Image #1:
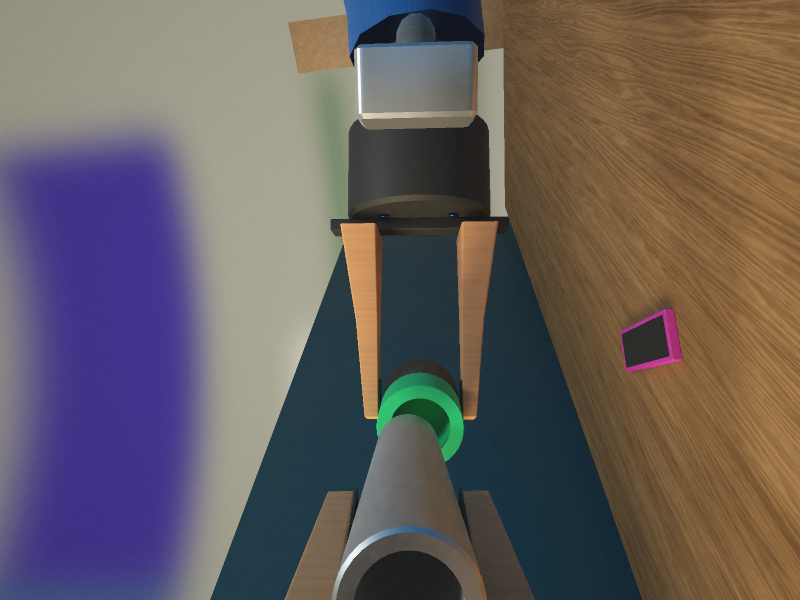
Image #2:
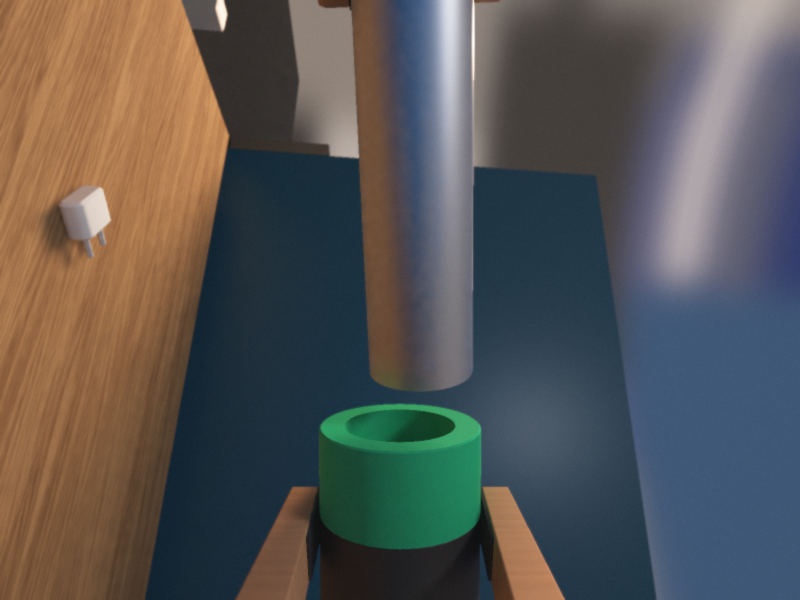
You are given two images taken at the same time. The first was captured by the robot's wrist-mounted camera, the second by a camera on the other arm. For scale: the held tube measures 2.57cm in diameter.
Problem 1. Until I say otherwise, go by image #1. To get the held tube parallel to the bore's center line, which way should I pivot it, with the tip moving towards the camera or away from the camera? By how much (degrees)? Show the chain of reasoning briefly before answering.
If it were straight, the held tube would be seen about 23° from end-on
It's seen about 11° from end-on
Its tail end leans 23 - 11 = 12° towards the camera, so its tip points away from the camera
So: Towards, 12 degrees

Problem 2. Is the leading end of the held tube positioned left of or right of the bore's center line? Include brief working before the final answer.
Tip at [407, 444], bore at [420, 427]
Gap along the axis ≈ 13.3 mm
Pushed straight in, it lands at [408, 432]
Its miss has a component of 11.3 px left
Scale that way ≈ 2.21 px/mm
Offset = 11.3 / 2.21 = 5.1 mm
So: Left

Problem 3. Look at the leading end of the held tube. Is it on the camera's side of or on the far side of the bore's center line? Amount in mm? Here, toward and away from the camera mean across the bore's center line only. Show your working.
Image #1: tip at [407, 444], bore at [420, 427]
Image #2: tip at [420, 369], bore at [399, 424]
Let g be the gap along the axis, d the offset away from image #1's camera, and s the offset to the right in image #1
s ≈ -5.1 mm
In image #1 it looks 7.1 mm out along the axis: 0.37 g + 0.93 d + 0.03 s = 7.1
In image #2 it looks 13.4 mm out along the axis: 0.96 g + 0.28 d + 0.01 s = 13.4
Solving: g = 13.3 mm, d = 2.5 mm
So: Far side, 2.5 mm

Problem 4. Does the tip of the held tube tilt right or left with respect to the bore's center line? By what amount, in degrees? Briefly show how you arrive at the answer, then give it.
Tip at [407, 444]
50 mm back along its center line: [408, 475]
If it were straight, that would be at [403, 507]
The difference has a component of 3.4 px right
At about 3.06 px/mm, that's 3.4 / 3.06 = 1.1 mm
Its tail end leans asin(1.1 / 50) = 1° that way, so its tip points left
So: Left, 1 degree
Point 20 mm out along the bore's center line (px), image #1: [420, 446]
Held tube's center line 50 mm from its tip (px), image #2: [416, 163]
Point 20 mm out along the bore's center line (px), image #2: [399, 343]
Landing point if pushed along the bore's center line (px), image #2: [420, 421]

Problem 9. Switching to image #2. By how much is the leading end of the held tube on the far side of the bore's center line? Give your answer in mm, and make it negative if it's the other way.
2.4

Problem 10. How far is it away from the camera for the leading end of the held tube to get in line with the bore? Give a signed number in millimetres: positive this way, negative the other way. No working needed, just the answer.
-2.4
